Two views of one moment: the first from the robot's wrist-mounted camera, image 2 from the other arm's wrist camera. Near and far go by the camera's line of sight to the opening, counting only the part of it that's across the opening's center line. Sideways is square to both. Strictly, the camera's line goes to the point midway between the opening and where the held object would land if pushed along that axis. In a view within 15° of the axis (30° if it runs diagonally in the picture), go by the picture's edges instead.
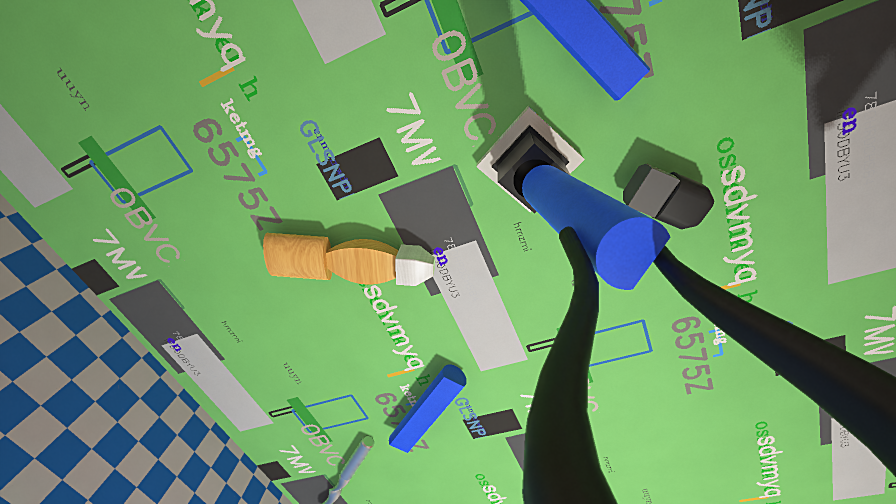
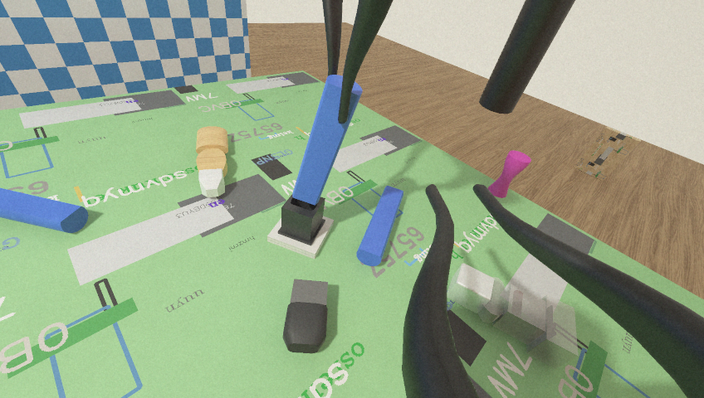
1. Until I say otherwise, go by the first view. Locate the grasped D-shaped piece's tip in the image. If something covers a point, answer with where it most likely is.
[543, 186]
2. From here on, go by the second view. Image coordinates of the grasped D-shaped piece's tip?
[305, 196]
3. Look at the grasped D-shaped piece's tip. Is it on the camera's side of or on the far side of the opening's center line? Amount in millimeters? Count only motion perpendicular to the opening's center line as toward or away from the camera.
3 mm to the camera's side
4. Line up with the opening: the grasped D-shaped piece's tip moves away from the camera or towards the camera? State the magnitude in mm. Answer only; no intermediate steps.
3 mm away
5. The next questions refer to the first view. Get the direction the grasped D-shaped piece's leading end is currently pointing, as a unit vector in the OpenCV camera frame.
[-0.06, -0.34, 0.94]
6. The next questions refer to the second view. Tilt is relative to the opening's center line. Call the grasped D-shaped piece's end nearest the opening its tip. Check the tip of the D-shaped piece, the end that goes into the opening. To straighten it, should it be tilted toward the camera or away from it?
Toward the camera
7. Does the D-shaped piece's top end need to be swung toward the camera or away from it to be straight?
The top end needs to be swung away from the camera.
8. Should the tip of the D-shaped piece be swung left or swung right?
It should be swung right.
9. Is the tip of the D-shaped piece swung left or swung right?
It's swung left.
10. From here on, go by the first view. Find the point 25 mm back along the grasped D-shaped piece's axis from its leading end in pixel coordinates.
[560, 199]
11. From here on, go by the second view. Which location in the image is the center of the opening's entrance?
[304, 202]
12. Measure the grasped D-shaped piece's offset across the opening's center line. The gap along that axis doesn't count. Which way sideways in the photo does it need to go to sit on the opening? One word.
left
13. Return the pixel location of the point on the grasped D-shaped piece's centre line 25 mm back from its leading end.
[315, 170]
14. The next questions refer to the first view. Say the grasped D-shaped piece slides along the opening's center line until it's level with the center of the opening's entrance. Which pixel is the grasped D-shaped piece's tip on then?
[541, 180]
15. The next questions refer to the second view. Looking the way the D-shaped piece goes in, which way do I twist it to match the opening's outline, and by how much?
Clockwise, 12°
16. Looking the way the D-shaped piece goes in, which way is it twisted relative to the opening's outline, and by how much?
Counterclockwise, 12°
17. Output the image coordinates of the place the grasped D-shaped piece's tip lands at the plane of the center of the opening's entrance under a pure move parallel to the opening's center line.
[305, 205]
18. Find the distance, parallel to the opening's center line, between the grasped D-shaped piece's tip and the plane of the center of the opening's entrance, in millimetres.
9 mm
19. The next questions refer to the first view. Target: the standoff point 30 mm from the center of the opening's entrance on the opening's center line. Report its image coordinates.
[541, 204]
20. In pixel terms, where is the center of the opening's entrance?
[534, 179]
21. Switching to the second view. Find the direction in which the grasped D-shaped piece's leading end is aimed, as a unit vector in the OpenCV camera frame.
[-0.34, 0.65, 0.68]
